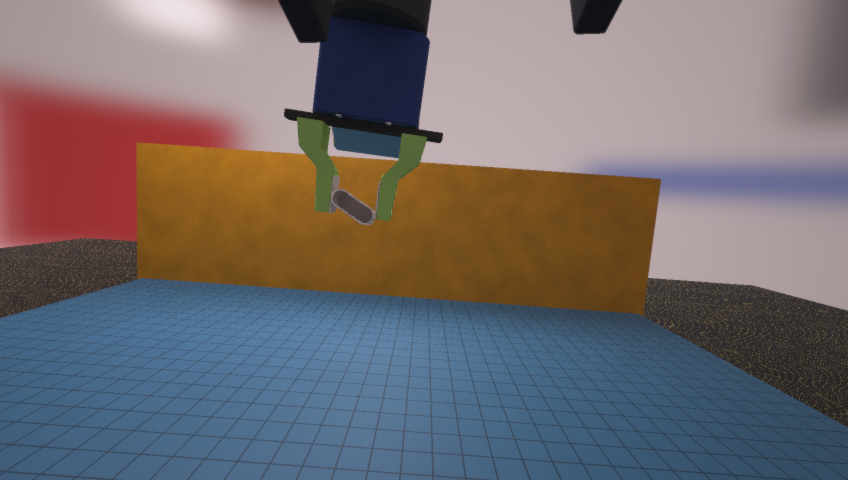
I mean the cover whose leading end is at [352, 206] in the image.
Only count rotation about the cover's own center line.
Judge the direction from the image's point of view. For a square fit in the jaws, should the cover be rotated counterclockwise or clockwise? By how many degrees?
Counterclockwise, 27.0°

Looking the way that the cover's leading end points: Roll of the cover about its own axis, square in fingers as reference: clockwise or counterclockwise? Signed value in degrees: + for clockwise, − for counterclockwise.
-27.0

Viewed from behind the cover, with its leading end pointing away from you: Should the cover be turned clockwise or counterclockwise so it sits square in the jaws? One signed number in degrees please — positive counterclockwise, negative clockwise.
-27.0
